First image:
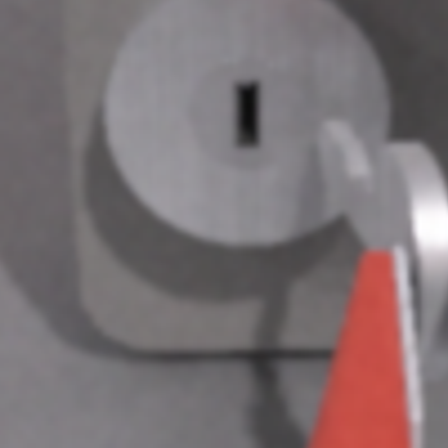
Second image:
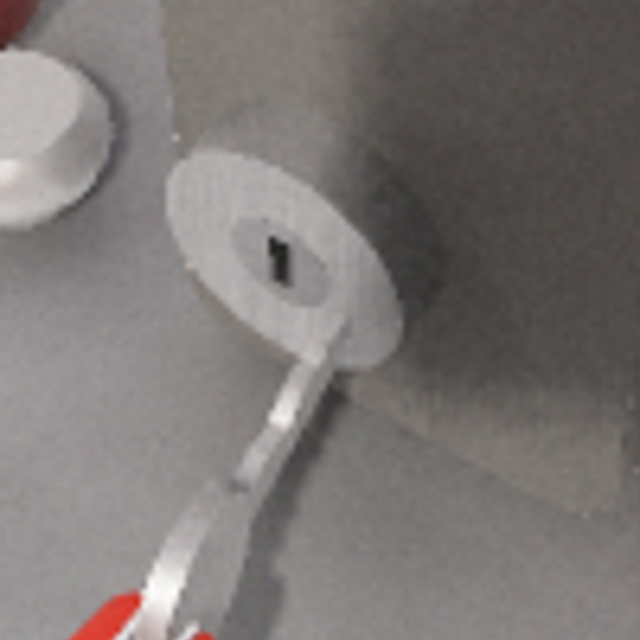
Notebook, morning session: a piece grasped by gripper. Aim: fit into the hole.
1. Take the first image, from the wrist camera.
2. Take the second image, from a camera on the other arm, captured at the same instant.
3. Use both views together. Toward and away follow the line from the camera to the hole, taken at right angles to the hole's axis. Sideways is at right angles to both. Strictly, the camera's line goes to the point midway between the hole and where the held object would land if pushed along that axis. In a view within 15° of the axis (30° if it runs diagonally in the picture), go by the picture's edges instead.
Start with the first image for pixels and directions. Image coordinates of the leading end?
(328, 139)
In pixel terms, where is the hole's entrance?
(247, 114)
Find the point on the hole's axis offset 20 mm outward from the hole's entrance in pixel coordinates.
(241, 184)
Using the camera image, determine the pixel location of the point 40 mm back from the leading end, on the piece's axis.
(414, 267)
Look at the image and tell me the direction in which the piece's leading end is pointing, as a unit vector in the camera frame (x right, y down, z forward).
[-0.19, -0.23, 0.95]
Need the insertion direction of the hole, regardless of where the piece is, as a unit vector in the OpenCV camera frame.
[0.00, -0.30, 0.95]
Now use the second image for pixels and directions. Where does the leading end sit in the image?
(340, 321)
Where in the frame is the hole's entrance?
(281, 262)
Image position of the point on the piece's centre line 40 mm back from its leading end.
(185, 602)
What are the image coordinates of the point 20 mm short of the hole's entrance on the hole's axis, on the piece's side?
(173, 386)
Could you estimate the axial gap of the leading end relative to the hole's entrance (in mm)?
1.7 mm
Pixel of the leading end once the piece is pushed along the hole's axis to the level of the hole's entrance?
(349, 311)
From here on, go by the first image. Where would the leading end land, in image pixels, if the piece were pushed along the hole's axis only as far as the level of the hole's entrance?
(328, 133)
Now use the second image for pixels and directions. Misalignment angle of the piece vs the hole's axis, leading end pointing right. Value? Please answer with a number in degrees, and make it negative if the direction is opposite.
-8
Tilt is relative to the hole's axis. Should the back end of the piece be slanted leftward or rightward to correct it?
It should be slanted leftward.
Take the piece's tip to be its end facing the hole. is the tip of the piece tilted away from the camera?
yes
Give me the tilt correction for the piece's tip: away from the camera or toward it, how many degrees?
Toward the camera, 8°
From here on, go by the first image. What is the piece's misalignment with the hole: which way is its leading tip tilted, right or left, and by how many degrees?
Left, 11 degrees
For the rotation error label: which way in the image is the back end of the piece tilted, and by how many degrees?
Right, 11°
